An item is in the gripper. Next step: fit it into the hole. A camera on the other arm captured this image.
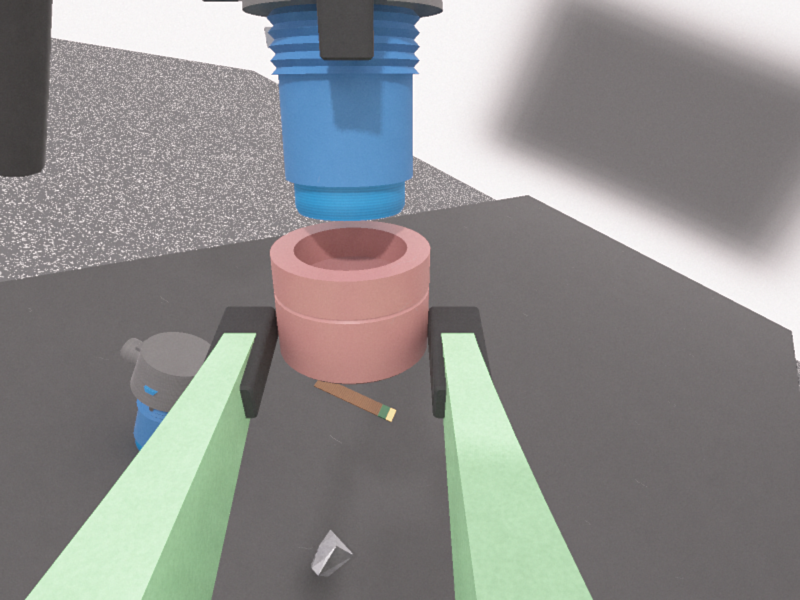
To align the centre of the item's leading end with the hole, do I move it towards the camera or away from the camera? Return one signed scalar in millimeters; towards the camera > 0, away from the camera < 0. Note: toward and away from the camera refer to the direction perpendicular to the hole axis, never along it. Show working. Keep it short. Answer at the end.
Tip at (350, 209), hole at (350, 247)
Gap along the axis ≈ 5.8 mm
Pushed straight in, it lands at (351, 234)
Its miss has a component of 12.8 px away from the camera
Scale that way ≈ 1.69 px/mm
Offset = 12.8 / 1.69 = 7.6 mm
Answer: +7.6
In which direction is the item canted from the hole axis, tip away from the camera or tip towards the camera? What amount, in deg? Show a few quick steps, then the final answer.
If it were straight, the item would be seen about 72° from end-on
It's seen about 78° from end-on
Its rear end leans 78 - 72 = 6° away from the camera, so its tip points towards the camera
Answer: towards, 6 degrees
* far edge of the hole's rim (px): (350, 227)
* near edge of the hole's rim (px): (351, 270)
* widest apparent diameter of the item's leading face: 103 px
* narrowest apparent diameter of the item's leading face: 21 px
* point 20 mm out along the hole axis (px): (347, 152)
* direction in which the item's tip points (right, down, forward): [0.00, 0.94, 0.35]
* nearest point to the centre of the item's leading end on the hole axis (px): (349, 221)
